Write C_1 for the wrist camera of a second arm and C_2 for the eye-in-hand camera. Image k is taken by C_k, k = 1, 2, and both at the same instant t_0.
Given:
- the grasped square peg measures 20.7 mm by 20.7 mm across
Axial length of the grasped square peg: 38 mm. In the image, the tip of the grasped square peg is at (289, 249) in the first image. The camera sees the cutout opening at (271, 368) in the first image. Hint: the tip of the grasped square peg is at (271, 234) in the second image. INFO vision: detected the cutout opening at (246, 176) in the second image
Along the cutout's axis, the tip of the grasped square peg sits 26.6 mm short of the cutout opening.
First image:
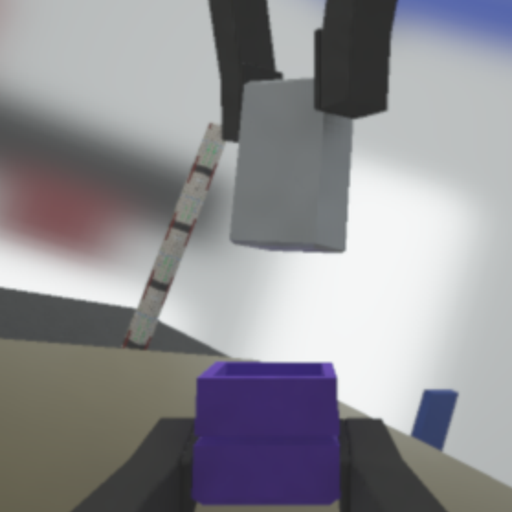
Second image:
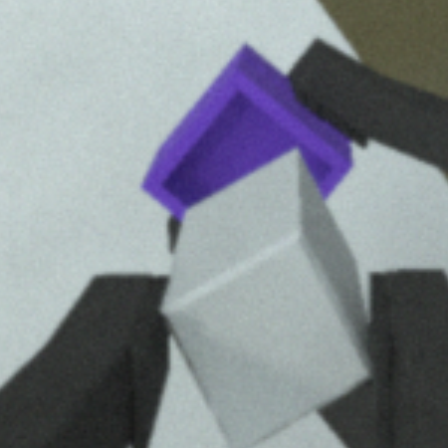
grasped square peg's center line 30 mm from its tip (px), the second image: (268, 315)

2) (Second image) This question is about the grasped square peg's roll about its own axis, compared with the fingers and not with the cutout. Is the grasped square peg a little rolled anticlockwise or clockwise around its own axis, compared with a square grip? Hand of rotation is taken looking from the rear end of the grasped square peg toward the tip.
anticlockwise

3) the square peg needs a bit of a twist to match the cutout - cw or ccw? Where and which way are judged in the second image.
ccw

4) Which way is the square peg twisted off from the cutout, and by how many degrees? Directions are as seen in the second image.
Clockwise, 22°
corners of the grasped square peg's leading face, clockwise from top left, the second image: (193, 211), (294, 154), (348, 256), (247, 315)

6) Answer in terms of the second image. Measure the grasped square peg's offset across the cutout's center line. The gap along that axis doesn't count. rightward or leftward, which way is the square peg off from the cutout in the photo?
rightward

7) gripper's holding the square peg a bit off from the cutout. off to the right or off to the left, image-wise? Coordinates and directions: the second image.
to the right
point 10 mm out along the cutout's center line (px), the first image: (272, 323)

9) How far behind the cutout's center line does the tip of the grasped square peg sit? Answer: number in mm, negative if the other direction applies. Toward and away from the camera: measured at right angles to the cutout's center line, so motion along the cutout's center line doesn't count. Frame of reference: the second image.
-1.3
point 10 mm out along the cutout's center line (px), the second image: (242, 197)
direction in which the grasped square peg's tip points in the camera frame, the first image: [-0.07, 0.97, -0.24]
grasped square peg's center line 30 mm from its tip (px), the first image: (299, 124)
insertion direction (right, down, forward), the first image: [0.00, 0.97, -0.24]
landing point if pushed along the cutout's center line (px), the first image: (289, 371)
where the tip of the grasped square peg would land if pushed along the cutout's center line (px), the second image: (278, 174)

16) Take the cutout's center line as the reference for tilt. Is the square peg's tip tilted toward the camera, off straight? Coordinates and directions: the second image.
No.

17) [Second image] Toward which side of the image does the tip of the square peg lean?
Left

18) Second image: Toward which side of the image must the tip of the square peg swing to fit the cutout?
Right

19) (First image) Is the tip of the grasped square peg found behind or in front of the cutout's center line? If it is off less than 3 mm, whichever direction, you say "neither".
in front

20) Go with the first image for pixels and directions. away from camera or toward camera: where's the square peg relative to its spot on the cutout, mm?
toward camera, 4.6 mm
